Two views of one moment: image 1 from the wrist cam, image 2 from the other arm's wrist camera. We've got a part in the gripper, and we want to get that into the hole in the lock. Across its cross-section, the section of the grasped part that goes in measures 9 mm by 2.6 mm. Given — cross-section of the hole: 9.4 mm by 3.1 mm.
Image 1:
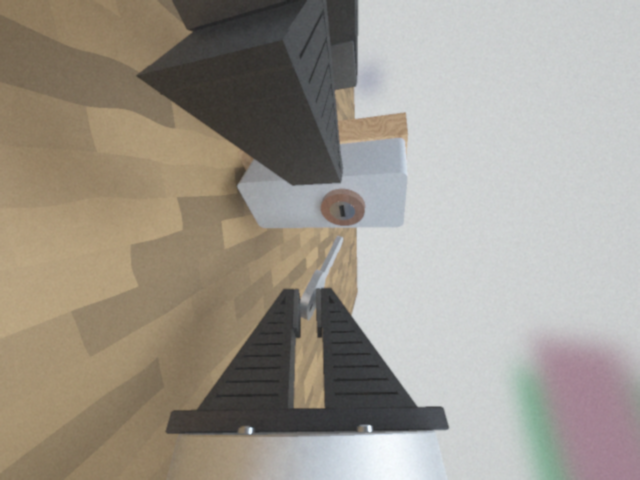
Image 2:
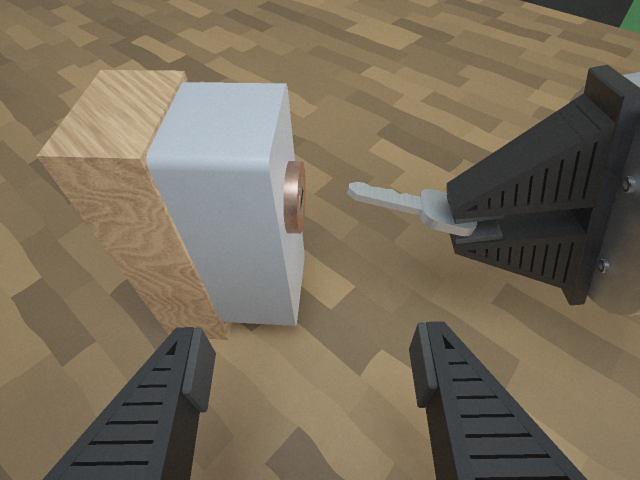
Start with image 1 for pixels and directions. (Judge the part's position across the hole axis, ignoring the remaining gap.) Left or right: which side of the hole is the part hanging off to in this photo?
right

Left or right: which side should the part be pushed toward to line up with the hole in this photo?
left

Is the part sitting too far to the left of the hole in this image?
No

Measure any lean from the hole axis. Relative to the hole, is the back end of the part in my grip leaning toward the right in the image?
No

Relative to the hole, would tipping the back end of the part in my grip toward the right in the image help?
Yes

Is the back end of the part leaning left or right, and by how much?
Left, 13°

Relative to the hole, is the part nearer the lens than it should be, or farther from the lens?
Farther

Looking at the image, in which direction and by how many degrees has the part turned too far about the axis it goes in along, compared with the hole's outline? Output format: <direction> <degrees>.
clockwise 11
